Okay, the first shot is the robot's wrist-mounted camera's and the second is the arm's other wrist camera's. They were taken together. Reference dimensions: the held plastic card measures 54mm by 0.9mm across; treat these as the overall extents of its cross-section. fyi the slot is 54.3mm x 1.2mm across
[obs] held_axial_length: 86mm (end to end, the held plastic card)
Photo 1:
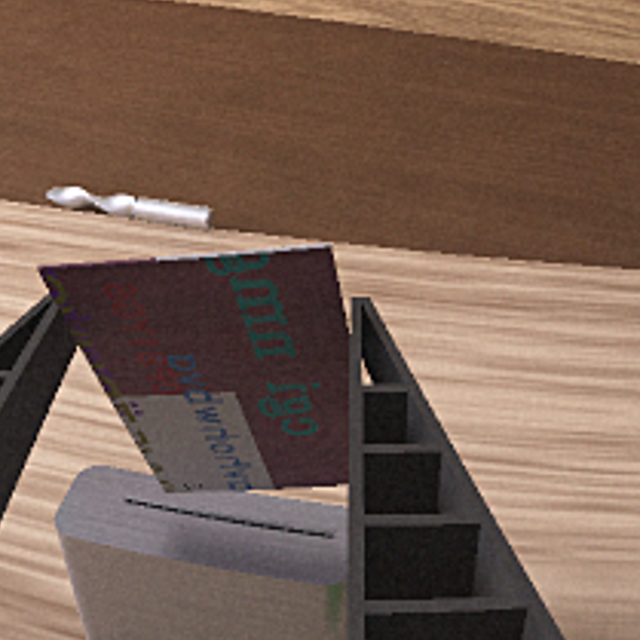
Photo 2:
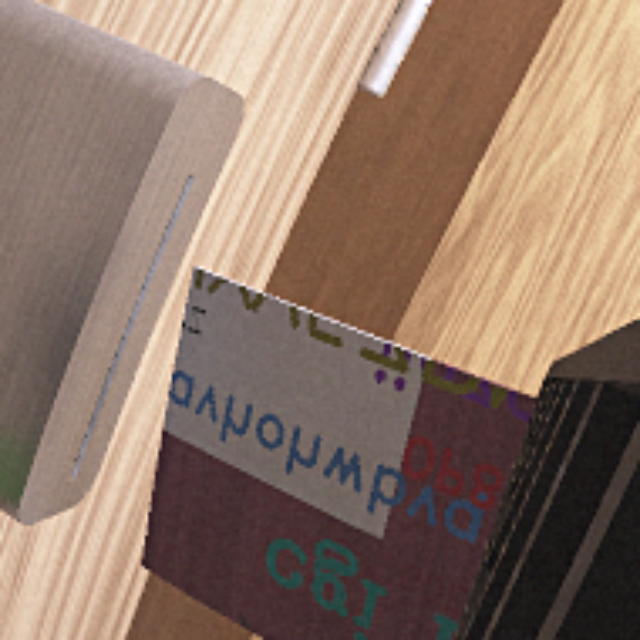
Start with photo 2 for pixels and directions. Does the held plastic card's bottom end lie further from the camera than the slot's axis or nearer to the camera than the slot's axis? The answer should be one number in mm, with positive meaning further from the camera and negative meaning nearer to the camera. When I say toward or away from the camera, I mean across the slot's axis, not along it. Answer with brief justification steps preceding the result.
Photo 2: leading end at (164, 423), slot at (127, 333)
Photo 1: leading end at (271, 488), slot at (226, 518)
Let g be the gap along the axis, d the offset away from photo 2's camera, and s the offset downward in photo 2
s ≈ 10.1 mm
In photo 2 it looks 12.4 mm out along the axis: 0.92 g + 0.39 d - 0.01 s = 12.4
In photo 1 it looks 11.5 mm across the axis (right is positive): 0.56 d + 0.83 s = 11.5
Solving: g = 11.2 mm, d = 5.6 mm
Final answer: 5.6
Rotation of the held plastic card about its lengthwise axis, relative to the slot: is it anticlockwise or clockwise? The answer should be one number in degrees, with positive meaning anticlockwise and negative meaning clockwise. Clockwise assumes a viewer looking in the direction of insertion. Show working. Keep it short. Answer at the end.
Across its leading end, its midline runs from (143, 558) to (193, 274)
Matched to the slot, that would run from (128, 562) to (208, 275)
So it's rolled about 9° anticlockwise
Final answer: 9
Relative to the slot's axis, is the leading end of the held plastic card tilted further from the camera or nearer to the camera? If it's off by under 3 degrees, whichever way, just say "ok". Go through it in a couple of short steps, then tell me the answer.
If it were straight, the held plastic card would be seen about 71° from end-on
It's seen about 53° from end-on
Its rear end leans 71 - 53 = 18° nearer to the camera, so its leading end points further from the camera
Final answer: further
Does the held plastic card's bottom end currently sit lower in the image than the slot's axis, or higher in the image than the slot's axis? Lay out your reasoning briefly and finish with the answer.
Leading end at (164, 423), slot at (127, 333)
Gap along the axis ≈ 11.2 mm
Pushed straight in, it lands at (110, 393)
Its miss has a component of 60.5 px toward the bottom of the picture
Scale that way ≈ 5.98 px/mm
Offset = 60.5 / 5.98 = 10.1 mm
Final answer: lower
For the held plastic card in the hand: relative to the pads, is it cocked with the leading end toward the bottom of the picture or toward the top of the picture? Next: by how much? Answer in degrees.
down, 7 degrees
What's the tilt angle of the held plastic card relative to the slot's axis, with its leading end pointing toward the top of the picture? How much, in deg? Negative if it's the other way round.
-1
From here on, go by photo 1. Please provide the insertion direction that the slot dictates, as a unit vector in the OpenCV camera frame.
[-0.04, 0.93, 0.37]
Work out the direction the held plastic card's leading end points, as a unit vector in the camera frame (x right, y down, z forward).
[0.12, 0.78, 0.61]
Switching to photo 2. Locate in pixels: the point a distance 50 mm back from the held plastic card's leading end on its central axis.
(418, 548)
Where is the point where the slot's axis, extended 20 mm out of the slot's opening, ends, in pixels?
(228, 387)
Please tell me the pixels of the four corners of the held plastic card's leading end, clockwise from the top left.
(191, 274), (195, 274), (144, 557), (141, 558)
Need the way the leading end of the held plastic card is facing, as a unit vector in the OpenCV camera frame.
[-0.89, -0.30, 0.34]
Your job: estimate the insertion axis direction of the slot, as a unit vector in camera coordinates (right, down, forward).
[-0.91, -0.42, 0.04]
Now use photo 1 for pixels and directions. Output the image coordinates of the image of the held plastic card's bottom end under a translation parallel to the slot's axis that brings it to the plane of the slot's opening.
(272, 518)
